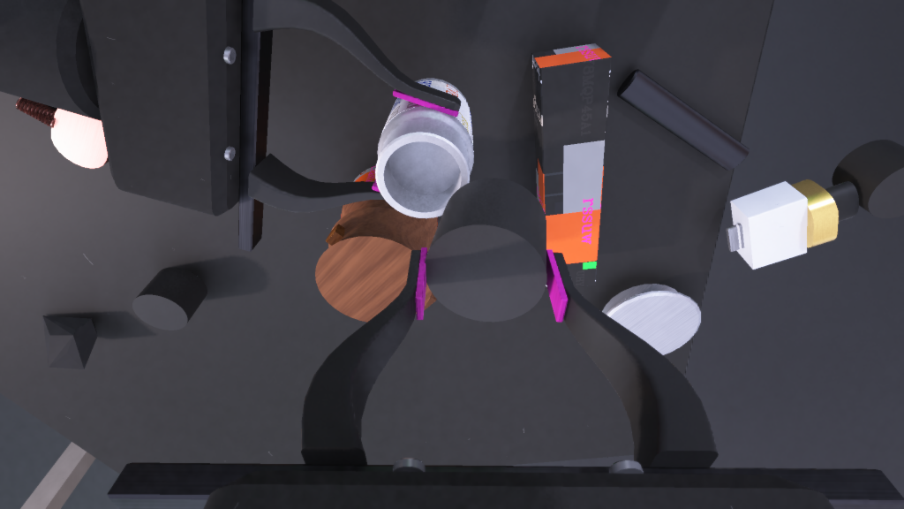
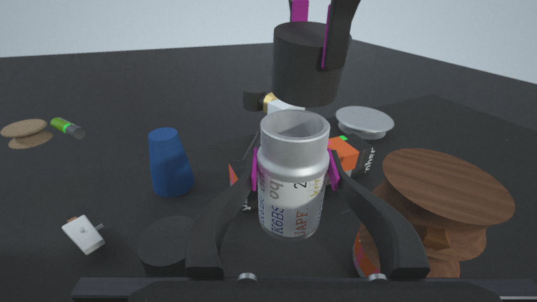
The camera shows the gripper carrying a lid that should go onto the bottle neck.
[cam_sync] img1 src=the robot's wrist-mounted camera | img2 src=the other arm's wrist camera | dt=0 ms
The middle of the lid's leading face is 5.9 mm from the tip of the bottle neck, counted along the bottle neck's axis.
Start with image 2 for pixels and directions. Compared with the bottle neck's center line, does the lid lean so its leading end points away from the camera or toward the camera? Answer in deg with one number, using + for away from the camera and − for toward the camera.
8.9
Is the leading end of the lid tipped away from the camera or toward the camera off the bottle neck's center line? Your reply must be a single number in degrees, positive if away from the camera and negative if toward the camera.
8.9
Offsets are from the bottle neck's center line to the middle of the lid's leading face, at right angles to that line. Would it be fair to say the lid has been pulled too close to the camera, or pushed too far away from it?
pushed
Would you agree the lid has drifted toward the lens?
No
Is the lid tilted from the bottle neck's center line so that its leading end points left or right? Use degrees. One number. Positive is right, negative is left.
-3.8
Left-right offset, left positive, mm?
-3.1 mm
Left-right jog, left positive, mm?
3.1 mm
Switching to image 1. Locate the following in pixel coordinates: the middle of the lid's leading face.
[493, 224]
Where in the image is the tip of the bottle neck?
[422, 178]
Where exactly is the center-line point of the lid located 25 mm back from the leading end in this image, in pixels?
[485, 267]
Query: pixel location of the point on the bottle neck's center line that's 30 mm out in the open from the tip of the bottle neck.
[415, 225]
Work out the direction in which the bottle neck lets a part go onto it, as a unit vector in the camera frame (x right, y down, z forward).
[0.00, -0.58, 0.81]
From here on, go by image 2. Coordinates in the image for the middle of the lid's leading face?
[303, 89]
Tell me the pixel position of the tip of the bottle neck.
[295, 122]
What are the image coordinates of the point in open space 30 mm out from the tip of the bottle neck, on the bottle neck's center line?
[299, 55]
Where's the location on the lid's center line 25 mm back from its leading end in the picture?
[310, 43]
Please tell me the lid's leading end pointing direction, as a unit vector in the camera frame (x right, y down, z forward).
[-0.06, 0.74, 0.67]
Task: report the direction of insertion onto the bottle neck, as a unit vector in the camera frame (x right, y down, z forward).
[-0.01, 0.84, 0.55]
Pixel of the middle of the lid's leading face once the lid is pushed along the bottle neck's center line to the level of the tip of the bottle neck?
[302, 100]
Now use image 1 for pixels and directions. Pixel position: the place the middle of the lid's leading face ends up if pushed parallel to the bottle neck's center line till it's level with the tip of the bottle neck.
[492, 216]
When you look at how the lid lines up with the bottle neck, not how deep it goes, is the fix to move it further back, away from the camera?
No
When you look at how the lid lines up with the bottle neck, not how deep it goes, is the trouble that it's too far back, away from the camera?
Yes
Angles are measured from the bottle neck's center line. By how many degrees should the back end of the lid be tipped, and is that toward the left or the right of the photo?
9.6°, toward the right.
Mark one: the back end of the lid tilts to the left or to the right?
left
